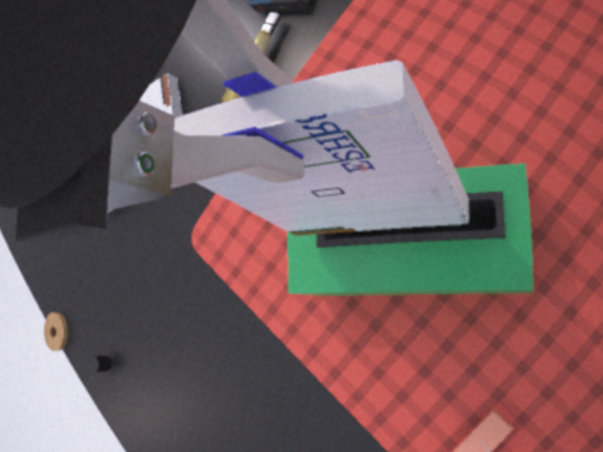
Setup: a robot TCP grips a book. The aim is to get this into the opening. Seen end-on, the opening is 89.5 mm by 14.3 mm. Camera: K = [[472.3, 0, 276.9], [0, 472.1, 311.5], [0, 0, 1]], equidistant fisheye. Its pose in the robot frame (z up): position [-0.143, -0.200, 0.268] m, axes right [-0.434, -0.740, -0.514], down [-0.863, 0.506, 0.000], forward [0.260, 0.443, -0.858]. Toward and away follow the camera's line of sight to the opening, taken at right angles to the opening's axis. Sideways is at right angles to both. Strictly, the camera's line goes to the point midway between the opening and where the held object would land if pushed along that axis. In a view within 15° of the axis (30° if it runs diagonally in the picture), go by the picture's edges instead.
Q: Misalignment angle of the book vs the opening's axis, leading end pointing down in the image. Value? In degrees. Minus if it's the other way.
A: 6
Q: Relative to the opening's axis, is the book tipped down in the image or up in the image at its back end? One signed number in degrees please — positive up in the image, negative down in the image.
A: 6
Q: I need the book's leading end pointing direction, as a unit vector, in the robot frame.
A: [-0.11, 0.06, -0.99]
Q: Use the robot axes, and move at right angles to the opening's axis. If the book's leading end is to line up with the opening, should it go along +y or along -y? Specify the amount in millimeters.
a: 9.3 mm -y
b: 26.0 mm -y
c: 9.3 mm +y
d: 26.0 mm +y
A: a
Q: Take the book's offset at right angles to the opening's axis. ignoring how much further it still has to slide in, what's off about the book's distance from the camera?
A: it's too far
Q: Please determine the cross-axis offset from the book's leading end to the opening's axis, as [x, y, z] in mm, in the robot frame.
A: [-5.7, -9.3, 0.0]
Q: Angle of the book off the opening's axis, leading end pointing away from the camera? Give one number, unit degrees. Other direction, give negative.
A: -4
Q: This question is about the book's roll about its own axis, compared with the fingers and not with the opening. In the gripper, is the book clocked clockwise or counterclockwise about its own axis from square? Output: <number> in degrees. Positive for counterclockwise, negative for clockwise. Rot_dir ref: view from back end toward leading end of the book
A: 0
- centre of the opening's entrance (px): [404, 219]
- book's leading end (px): [375, 216]
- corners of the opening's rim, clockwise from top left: [322, 213], [494, 199], [496, 229], [322, 239]
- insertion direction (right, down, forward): [0.51, 0.00, 0.86]
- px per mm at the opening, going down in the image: 2.0
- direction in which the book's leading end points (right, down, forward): [0.51, 0.13, 0.85]
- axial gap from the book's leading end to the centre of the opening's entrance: 12.0 mm
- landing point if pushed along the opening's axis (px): [383, 220]
